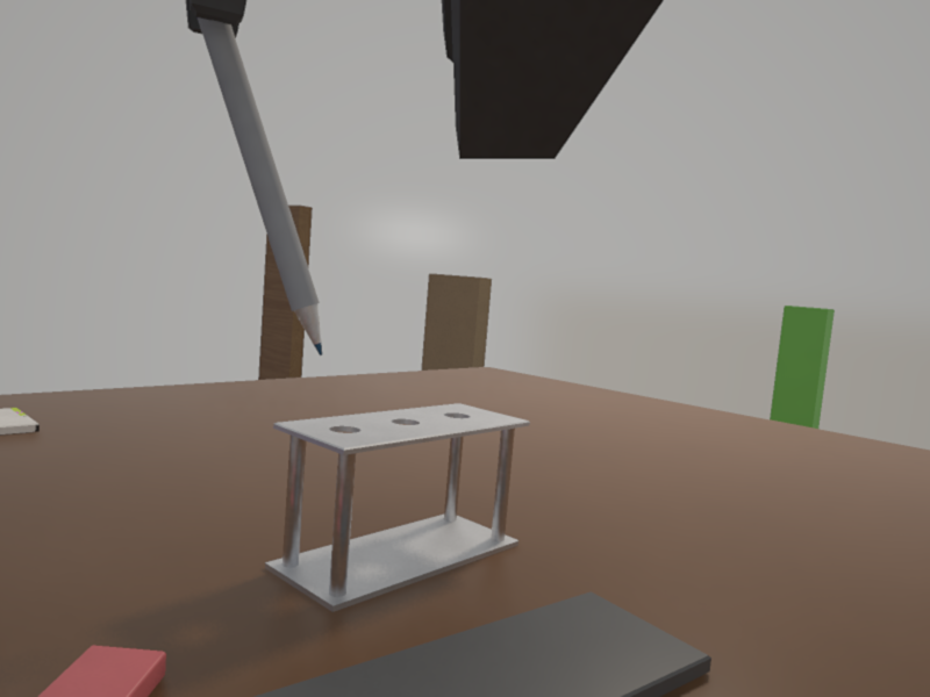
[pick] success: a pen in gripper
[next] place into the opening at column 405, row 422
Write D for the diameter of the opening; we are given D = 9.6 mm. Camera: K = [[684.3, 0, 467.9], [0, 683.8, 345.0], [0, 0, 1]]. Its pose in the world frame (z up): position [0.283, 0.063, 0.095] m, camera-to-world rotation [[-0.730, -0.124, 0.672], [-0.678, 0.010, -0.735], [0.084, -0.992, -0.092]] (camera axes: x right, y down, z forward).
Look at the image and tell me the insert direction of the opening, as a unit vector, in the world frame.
[0.00, 0.00, -1.00]
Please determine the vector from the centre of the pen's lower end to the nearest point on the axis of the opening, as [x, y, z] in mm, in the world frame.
[-11.3, -27.3, 0.0]
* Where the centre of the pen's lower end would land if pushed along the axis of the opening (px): x=316, y=422
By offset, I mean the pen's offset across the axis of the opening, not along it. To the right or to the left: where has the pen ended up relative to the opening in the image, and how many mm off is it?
To the left, 28.3 mm
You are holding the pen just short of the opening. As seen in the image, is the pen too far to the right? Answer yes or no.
No
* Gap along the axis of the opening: 21.4 mm
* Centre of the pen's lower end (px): x=321, y=355
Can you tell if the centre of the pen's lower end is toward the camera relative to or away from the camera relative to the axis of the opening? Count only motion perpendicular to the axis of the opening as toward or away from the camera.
Toward
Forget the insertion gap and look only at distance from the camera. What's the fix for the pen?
Move it away from the camera.
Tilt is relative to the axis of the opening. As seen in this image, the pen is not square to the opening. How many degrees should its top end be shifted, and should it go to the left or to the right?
21 degrees, to the right
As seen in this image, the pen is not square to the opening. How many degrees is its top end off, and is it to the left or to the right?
21 degrees, to the left
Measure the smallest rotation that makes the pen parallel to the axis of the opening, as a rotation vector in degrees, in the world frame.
[15, -15, 0]
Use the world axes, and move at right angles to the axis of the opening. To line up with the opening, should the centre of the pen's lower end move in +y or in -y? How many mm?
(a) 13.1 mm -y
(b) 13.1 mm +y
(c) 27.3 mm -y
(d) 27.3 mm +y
c
